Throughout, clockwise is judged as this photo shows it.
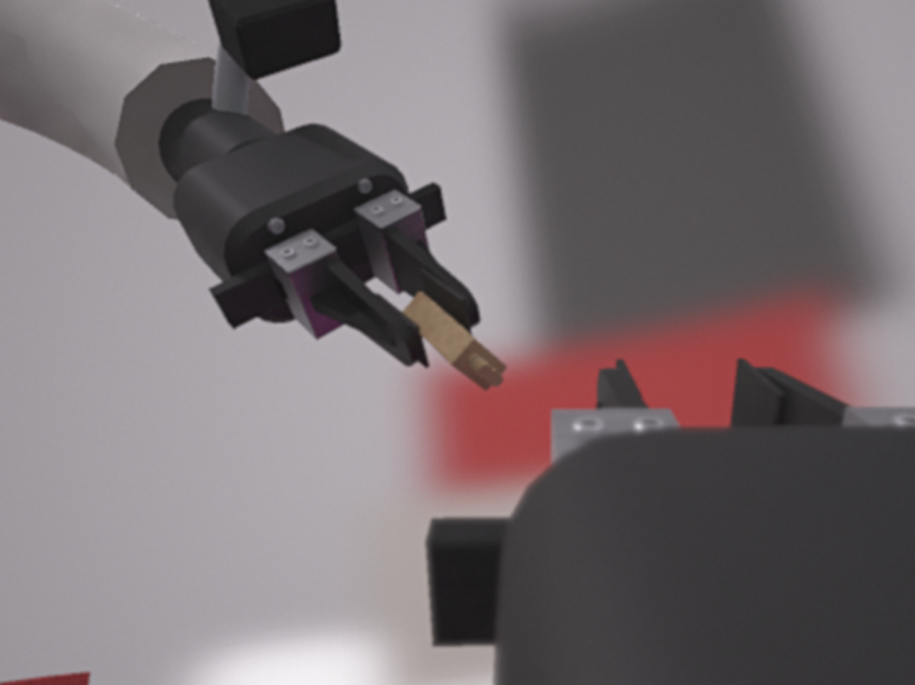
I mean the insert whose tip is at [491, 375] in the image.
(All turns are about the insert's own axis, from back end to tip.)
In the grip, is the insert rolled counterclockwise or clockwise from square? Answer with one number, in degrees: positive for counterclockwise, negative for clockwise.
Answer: +28
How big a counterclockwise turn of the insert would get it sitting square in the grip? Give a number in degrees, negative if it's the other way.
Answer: -28
